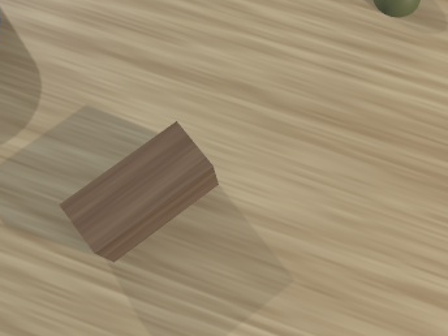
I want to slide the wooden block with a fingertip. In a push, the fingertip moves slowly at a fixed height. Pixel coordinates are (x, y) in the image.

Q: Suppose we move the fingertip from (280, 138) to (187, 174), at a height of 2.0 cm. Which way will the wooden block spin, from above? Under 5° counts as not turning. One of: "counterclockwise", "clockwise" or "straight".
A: straight
